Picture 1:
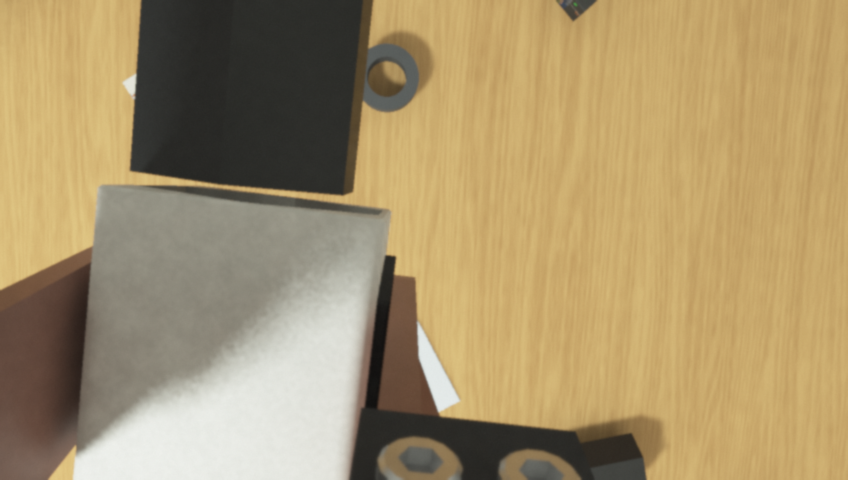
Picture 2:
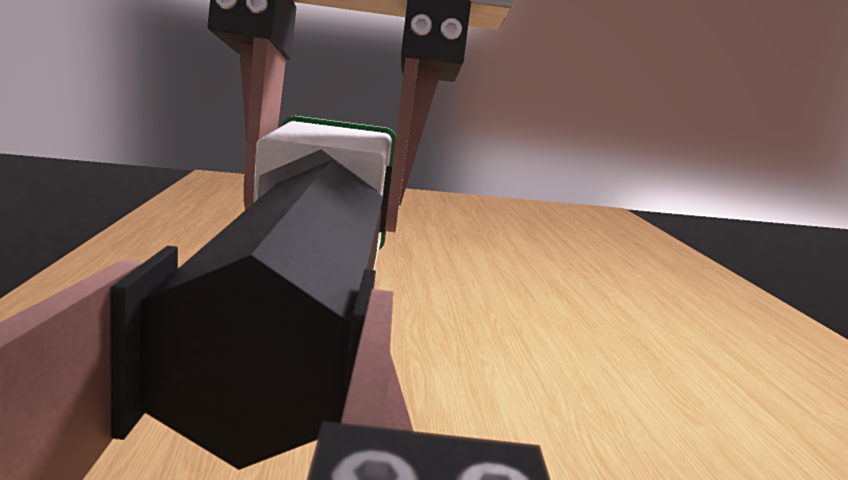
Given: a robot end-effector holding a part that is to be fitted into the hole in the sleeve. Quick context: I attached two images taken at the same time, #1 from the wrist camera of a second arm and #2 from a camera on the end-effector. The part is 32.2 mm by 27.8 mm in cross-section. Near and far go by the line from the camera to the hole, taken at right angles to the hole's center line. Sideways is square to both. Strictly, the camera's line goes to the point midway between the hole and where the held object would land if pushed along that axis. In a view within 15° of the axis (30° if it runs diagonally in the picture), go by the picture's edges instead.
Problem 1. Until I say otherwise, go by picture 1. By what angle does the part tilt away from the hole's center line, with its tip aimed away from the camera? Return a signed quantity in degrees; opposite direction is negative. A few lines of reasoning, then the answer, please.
If it were straight, the part would be seen about 89° from end-on
It's seen about 88° from end-on
Its tail end leans 89 - 88 = 1° nearer to the camera, so its tip points further from the camera
So: +1

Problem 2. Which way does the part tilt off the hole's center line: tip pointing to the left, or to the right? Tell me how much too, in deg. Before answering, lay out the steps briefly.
Tip at (251, 182)
20 mm back along its center line: (264, 40)
If it were straight, that would be at (266, 41)
The difference has a component of 2.2 px to the left
At about 7.41 px/mm, that's 2.2 / 7.41 = 0.3 mm
Its tail end leans asin(0.3 / 20) = 1° that way, so its tip points to the right
So: Right, 1 degree
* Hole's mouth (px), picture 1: (273, 199)
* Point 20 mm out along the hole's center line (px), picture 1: (288, 58)
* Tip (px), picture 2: (327, 219)
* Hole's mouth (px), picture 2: (315, 215)
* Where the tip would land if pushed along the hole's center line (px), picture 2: (328, 217)
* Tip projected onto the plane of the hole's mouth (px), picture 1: (250, 196)

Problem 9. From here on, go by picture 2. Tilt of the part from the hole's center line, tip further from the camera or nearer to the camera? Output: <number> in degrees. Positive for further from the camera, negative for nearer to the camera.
+2

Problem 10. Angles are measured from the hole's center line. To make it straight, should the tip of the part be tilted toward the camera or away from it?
The tip should be tilted 2° toward the camera.
